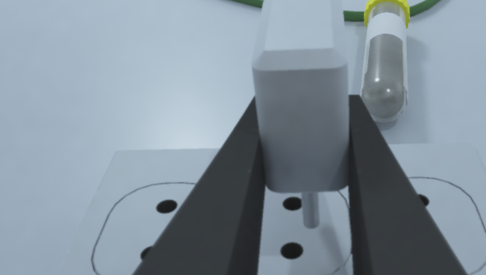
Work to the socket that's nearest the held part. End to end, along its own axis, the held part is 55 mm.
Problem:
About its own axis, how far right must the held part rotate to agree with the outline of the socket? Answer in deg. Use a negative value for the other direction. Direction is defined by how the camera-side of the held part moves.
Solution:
1
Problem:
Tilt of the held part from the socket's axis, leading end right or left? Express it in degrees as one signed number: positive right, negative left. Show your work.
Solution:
Leading end at (311, 199)
50 mm back along its center line: (301, 36)
If it were straight, that would be at (307, 34)
The difference has a component of 6.5 px left
At about 4.38 px/mm, that's 6.5 / 4.38 = 1.5 mm
Its tail end leans asin(1.5 / 50) = 2° that way, so its leading end points right
So: 2
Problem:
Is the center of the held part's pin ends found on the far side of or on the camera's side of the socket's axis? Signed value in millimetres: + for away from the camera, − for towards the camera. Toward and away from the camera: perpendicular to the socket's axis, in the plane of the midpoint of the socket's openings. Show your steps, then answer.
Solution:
Leading end at (311, 199), socket at (292, 225)
Gap along the axis ≈ 8.7 mm
Pushed straight in, it lands at (312, 222)
Its miss has a component of 2.4 px away from the camera
Scale that way ≈ 2.45 px/mm
Offset = 2.4 / 2.45 = 1.0 mm
So: 1.0
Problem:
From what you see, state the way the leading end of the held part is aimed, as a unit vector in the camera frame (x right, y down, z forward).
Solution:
[0.04, 0.82, 0.56]
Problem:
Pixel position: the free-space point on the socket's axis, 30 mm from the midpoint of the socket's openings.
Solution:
(288, 139)
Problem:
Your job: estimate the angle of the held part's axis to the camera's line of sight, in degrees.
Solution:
47
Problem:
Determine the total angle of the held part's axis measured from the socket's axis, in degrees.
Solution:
2
